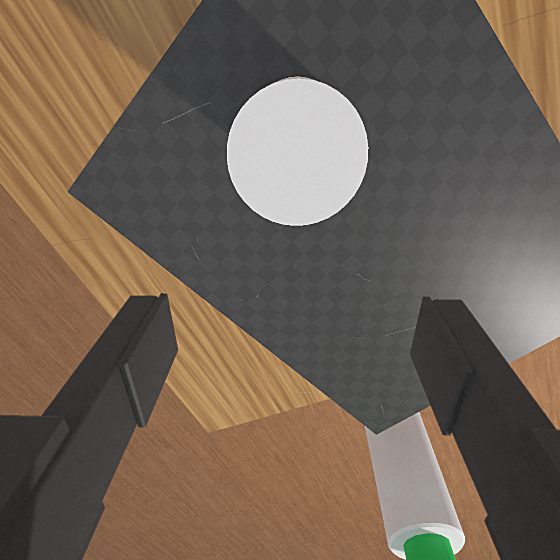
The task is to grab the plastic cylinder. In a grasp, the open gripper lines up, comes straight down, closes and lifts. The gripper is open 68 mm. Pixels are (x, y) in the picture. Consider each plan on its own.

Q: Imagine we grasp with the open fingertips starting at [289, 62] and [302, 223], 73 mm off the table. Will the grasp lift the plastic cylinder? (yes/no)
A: yes

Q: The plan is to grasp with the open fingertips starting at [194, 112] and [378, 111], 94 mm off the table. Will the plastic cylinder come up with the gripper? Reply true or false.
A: false

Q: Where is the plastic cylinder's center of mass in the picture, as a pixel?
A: [296, 140]

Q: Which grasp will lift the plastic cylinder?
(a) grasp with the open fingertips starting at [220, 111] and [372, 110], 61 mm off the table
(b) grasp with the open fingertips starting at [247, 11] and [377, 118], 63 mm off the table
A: (a)

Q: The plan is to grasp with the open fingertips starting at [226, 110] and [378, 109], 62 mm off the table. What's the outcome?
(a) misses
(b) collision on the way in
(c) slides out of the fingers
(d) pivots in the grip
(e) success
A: e

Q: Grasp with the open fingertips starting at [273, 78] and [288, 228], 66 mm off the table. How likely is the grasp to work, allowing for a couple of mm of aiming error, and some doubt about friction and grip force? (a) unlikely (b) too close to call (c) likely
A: b

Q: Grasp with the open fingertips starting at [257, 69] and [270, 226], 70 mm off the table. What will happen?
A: It's held firmly, and lifts cleanly.

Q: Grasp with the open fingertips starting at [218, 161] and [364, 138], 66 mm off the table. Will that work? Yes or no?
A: Yes

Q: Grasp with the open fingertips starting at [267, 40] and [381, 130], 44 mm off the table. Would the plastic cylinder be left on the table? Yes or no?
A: Yes

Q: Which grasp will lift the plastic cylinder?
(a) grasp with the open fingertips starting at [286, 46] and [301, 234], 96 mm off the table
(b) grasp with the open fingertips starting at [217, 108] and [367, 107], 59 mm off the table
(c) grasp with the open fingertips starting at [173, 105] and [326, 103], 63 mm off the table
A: (b)
